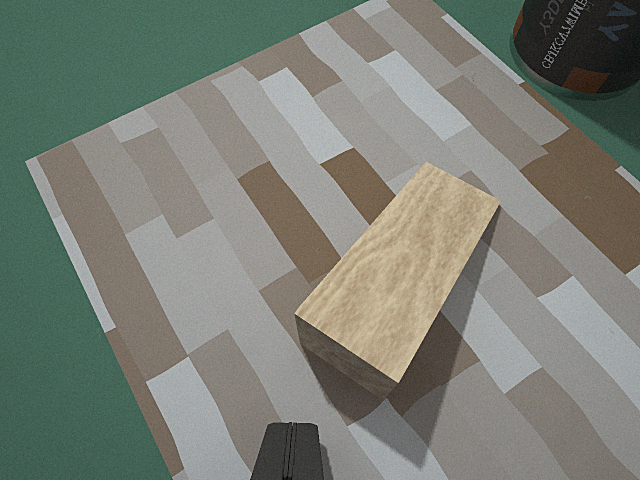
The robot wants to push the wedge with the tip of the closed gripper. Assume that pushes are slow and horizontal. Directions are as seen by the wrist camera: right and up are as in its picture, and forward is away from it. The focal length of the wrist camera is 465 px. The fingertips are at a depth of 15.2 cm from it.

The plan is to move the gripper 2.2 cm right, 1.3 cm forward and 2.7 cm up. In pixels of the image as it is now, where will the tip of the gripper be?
(357, 336)

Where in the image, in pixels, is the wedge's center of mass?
(393, 284)

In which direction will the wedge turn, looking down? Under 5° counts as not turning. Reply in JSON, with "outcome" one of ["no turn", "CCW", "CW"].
{"outcome": "no turn"}

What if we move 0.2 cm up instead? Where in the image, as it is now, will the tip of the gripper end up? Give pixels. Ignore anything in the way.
(292, 422)

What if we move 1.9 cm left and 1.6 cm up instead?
(234, 378)

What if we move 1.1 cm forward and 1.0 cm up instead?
(294, 384)

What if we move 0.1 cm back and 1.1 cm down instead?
(292, 461)

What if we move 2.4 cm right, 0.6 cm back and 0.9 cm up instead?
(367, 408)

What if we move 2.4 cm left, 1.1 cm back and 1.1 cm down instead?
(211, 478)
